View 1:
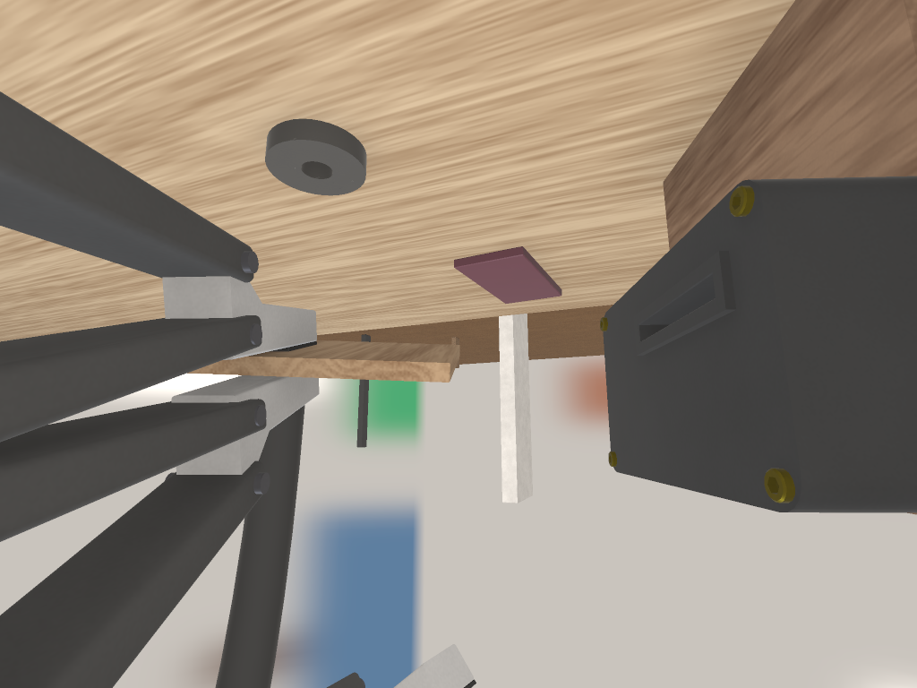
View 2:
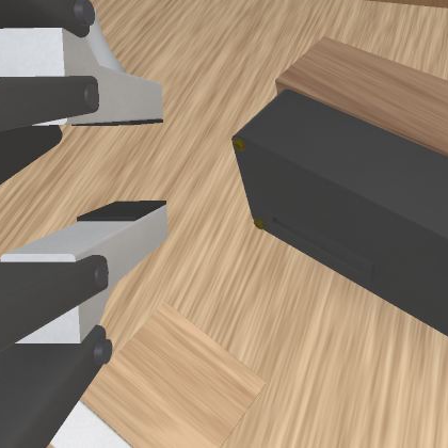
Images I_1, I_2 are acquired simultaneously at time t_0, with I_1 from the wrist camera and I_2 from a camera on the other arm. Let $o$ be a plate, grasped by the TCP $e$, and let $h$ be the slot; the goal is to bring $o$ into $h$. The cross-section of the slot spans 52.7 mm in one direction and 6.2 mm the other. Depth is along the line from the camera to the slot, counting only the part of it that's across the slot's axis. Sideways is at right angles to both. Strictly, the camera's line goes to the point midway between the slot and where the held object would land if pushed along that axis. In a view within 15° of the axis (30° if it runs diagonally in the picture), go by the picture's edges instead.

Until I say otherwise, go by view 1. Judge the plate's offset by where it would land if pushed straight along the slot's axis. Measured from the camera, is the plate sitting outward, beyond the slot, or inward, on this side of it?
Inward

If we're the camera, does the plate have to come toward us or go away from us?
away from us

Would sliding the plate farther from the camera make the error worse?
No

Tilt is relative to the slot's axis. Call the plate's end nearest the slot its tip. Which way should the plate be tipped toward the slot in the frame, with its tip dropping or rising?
rising

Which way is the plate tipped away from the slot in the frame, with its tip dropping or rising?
dropping

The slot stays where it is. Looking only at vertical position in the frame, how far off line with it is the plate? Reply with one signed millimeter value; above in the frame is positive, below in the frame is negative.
-13.3 mm

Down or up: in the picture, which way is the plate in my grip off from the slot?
down
